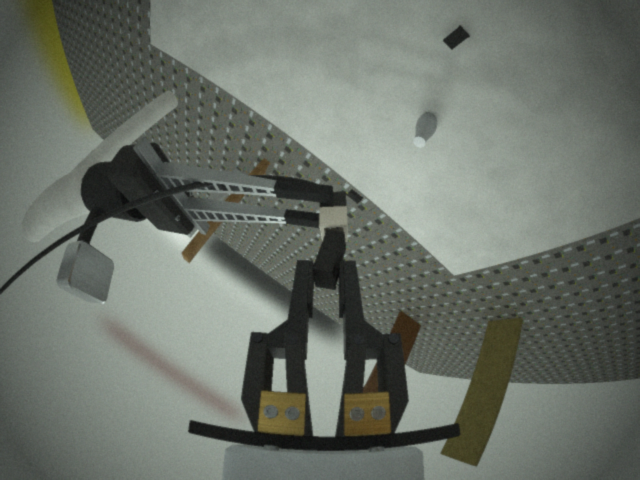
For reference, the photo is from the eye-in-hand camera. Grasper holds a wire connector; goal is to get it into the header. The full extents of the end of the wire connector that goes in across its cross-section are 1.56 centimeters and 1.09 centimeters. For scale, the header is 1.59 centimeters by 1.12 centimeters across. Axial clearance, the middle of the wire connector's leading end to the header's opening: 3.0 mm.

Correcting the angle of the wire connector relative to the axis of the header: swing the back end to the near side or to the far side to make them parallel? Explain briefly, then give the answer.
Tip at (336, 239)
20 mm back along its center line: (327, 266)
If it were straight, that would be at (337, 270)
The difference has a component of 3.0 px to the near side
At about 0.7 px/mm, that's 3.0 / 0.7 = 4.3 mm
Its back end leans asin(4.3 / 20) = 12° that way, so its tip points to the far side
Answer: far side
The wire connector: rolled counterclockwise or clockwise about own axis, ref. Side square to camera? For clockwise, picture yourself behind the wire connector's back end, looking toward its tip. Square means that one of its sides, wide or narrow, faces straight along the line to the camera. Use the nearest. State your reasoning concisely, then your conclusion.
Across its tip, its midline runs from (327, 238) to (345, 240)
Square to the camera, that would run from (327, 236) to (345, 242)
So it's rolled about 18° counterclockwise
Answer: counterclockwise
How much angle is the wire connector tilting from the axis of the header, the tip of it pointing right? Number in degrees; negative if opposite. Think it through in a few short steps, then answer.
Tip at (336, 239)
20 mm back along its center line: (327, 266)
If it were straight, that would be at (337, 270)
The difference has a component of 9.2 px left
At about 1.82 px/mm, that's 9.2 / 1.82 = 5.1 mm
Its back end leans asin(5.1 / 20) = 15° that way, so its tip points right
Answer: 15
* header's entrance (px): (334, 234)
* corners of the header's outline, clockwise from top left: (323, 227), (343, 226), (343, 240), (325, 241)
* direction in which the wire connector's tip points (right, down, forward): [0.27, -0.73, 0.63]
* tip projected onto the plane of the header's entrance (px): (336, 235)
